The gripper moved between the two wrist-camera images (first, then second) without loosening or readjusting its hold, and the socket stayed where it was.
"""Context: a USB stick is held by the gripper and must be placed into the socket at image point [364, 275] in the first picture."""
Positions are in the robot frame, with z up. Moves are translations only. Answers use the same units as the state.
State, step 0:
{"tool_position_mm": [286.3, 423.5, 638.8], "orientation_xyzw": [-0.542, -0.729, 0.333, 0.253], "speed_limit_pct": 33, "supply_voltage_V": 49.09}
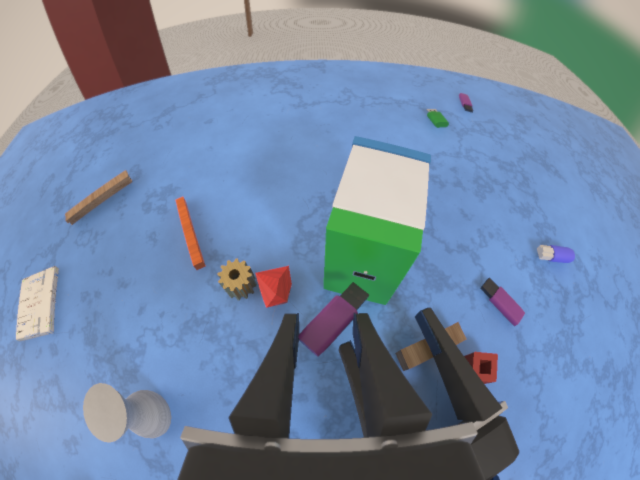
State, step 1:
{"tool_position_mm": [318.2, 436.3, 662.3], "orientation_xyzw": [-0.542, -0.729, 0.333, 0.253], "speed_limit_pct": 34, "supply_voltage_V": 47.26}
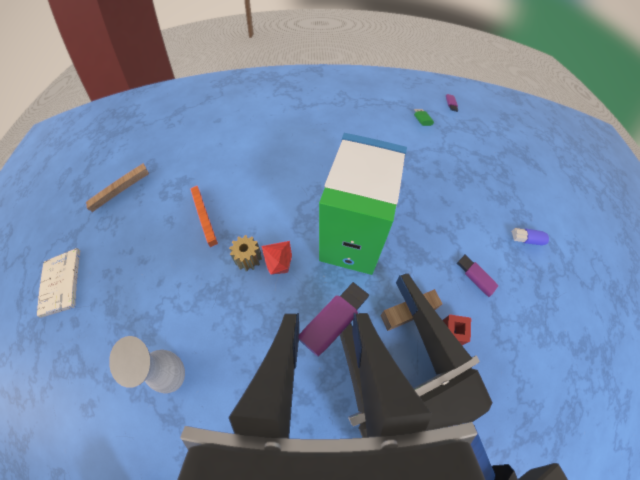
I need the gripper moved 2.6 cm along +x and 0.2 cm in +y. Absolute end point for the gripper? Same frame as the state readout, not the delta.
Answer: [344.2, 438.3, 662.3]

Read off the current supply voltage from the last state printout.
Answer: 47.26 V
